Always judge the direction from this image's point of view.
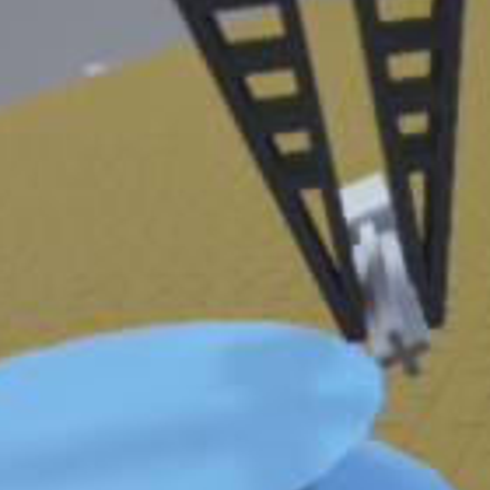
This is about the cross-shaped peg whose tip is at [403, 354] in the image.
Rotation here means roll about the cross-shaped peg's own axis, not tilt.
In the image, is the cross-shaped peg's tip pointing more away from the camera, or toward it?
toward
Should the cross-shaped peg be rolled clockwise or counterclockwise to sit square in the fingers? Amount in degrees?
15 deg clockwise
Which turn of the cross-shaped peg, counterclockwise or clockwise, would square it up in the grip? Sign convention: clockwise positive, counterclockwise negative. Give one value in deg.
15
